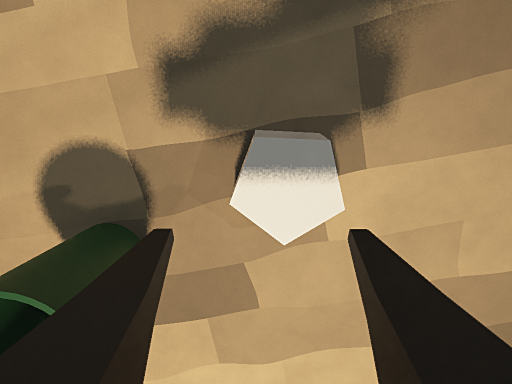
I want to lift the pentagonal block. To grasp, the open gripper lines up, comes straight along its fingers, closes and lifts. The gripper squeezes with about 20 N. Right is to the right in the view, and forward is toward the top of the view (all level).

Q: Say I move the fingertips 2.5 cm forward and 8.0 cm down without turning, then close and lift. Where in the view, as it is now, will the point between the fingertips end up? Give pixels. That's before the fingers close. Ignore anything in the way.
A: (260, 146)

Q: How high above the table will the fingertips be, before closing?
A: 3.0 cm

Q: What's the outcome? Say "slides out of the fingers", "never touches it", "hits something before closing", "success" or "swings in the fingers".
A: hits something before closing
